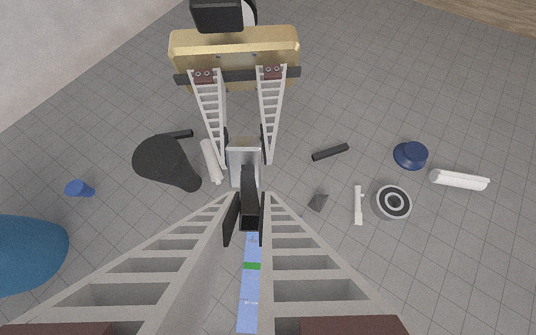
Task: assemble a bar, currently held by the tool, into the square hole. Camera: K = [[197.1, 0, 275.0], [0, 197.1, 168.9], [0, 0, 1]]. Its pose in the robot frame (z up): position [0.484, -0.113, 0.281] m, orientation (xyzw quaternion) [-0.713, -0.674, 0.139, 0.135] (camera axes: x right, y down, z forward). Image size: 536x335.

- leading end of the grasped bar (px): (246, 177)
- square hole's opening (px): (247, 170)
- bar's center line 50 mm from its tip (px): (249, 213)
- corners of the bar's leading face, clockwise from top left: (240, 170), (254, 171), (252, 183), (239, 182)
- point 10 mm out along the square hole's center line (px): (246, 176)
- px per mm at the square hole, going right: 1.3
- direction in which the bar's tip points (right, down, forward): [-0.16, -0.34, 0.93]
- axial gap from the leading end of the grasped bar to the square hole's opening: 10.2 mm
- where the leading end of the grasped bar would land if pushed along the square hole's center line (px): (248, 170)

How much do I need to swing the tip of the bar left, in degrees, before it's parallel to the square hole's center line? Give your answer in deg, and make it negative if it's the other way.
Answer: -6

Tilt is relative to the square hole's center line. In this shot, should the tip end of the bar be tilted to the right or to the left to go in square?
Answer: It should be tilted to the right.

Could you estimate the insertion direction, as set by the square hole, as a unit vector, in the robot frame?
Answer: [-0.77, 0.00, -0.64]

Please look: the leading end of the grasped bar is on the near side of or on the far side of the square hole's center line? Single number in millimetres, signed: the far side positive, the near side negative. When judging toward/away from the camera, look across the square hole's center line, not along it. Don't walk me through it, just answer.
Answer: 0.0

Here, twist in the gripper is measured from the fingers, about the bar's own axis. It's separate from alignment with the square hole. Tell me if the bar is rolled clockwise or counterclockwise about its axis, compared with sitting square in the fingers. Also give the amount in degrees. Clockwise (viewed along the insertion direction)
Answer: clockwise, 8°

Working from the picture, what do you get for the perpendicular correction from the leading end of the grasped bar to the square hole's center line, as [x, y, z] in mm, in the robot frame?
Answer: [0.0, -0.1, 0.0]

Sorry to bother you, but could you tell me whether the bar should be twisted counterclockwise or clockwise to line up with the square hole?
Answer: Counterclockwise

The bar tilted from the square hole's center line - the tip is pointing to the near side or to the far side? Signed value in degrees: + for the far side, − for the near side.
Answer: +9
